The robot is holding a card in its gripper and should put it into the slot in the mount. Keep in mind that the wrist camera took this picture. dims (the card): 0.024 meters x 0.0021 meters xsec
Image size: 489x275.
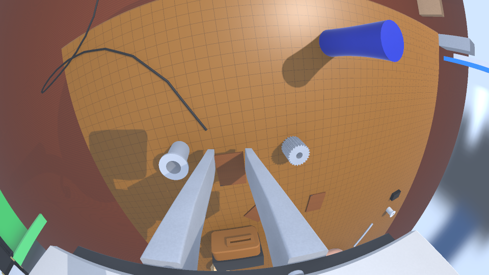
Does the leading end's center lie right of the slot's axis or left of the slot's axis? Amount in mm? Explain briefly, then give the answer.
Leading end at (233,184), slot at (240,240)
Gap along the axis ≈ 89.4 mm
Pushed straight in, it lands at (242,238)
Its miss has a component of 2.9 px right
Scale that way ≈ 0.82 px/mm
Offset = 2.9 / 0.82 = 3.5 mm
Final answer: right, 3.5 mm
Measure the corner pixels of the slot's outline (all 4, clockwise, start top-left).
(230,240), (250,237), (250,239), (230,242)
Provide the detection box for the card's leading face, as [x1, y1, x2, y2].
[220, 181, 246, 186]
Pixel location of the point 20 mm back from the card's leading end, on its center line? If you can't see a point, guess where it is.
(230,165)
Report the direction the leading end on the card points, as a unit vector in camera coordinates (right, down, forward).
[0.10, 0.90, 0.43]
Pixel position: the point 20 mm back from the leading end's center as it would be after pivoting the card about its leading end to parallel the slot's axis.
(230,165)
